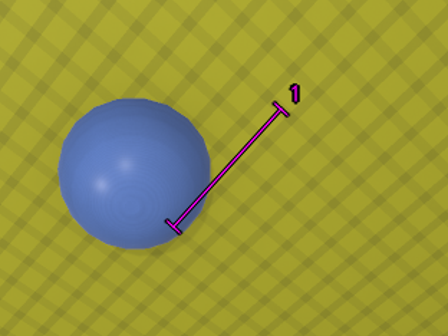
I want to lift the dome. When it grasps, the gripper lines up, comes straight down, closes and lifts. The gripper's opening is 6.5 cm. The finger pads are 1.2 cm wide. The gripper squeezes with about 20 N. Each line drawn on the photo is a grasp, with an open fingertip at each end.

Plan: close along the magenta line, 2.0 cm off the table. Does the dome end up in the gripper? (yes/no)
no
